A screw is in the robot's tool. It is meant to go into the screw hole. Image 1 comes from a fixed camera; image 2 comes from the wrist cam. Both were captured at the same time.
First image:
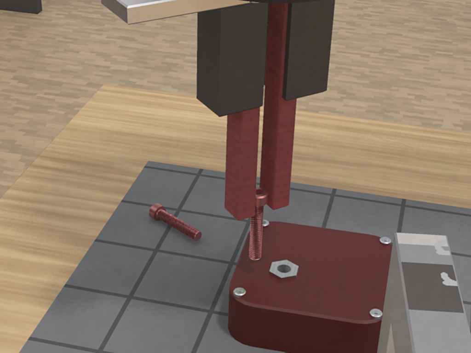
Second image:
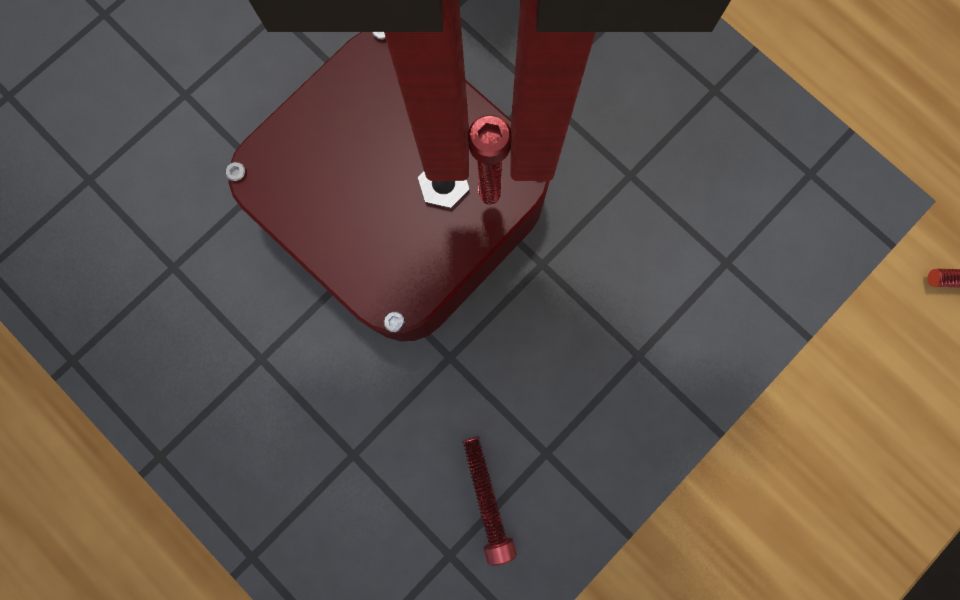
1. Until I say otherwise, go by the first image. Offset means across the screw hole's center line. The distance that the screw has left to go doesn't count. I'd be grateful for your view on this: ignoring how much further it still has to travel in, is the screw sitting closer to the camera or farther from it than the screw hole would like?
closer

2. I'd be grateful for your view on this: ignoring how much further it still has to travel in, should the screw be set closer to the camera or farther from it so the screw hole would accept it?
farther

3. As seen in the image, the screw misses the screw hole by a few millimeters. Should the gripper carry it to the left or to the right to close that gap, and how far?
To the right, 12.0 mm

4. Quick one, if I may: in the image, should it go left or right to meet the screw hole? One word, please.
right
